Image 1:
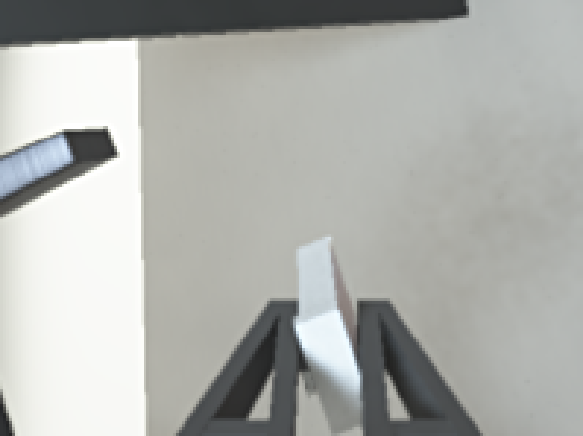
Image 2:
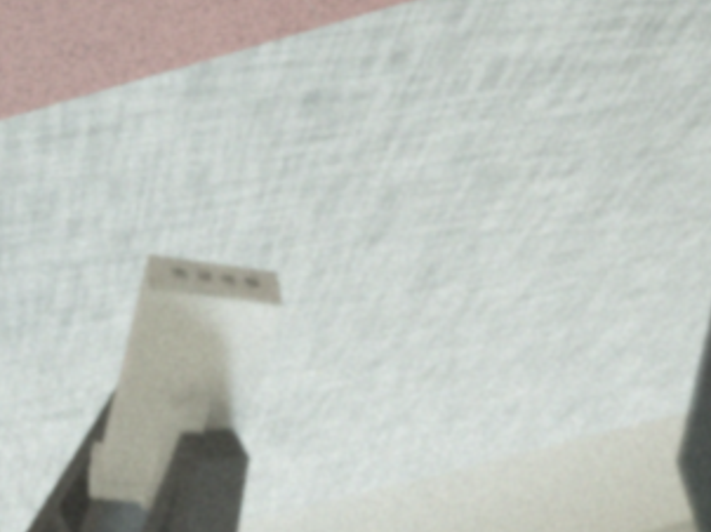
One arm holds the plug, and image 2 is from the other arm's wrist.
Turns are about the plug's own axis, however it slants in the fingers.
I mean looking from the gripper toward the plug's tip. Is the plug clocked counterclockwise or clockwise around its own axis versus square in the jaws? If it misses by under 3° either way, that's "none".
counterclockwise
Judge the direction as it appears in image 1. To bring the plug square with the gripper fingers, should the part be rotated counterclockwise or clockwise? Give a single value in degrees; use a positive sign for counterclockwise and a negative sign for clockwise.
-19.3
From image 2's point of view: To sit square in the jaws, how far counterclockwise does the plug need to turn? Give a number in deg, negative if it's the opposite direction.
19.3
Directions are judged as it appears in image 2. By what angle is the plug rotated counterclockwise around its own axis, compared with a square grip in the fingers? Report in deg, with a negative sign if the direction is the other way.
-19.3
